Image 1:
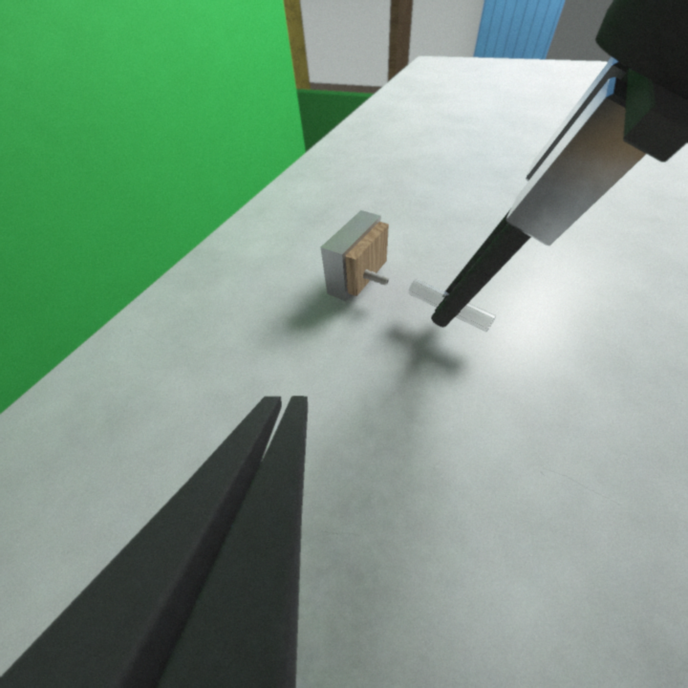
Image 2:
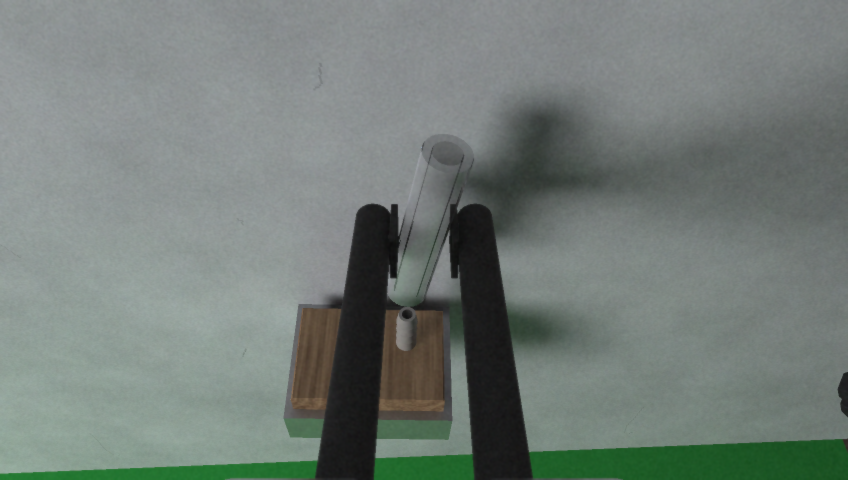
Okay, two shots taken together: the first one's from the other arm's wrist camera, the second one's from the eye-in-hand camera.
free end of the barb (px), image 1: (387, 281)
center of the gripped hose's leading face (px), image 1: (412, 286)
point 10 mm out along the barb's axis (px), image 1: (401, 286)
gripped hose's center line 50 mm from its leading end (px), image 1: (488, 322)
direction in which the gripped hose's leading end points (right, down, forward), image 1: [-0.77, -0.48, 0.41]
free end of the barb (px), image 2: (407, 314)
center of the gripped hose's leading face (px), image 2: (406, 289)
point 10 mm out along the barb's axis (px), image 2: (408, 295)
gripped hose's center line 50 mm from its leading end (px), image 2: (446, 159)
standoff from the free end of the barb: 17.7 mm
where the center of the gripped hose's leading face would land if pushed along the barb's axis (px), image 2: (405, 322)
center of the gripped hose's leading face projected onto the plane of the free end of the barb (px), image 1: (388, 277)
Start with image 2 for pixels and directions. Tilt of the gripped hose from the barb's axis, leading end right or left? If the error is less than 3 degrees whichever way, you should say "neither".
left
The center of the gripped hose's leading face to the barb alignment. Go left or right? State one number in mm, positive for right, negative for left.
0.5
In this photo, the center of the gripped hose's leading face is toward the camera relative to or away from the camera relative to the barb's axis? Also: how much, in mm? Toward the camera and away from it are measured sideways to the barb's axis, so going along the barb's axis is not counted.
toward, 2.8 mm
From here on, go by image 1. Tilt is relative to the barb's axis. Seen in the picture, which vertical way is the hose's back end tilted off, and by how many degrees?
Down, 6°
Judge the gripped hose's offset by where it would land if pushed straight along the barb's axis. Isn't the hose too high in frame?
Yes
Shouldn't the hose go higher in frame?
No
